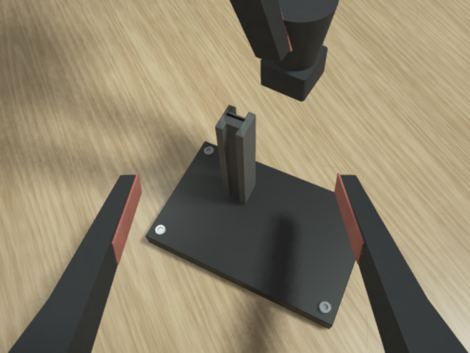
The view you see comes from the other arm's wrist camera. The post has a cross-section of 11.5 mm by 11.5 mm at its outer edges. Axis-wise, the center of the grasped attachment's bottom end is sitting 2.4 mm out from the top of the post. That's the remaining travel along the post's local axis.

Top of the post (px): (235, 117)
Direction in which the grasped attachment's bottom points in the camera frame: [0.06, 0.51, 0.86]
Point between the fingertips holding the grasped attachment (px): (296, 28)
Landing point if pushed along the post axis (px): (291, 81)

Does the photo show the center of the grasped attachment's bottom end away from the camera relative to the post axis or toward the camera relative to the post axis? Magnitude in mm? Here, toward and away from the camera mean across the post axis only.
Away, 17.8 mm

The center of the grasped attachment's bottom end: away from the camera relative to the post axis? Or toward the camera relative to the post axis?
Away
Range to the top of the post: 15.2 cm
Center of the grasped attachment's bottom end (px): (292, 77)
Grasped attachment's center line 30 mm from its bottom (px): (297, 11)

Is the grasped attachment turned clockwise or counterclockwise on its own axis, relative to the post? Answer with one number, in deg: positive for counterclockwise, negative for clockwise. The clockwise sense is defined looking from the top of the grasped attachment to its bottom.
-6.0

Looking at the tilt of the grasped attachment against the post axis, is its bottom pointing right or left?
Right
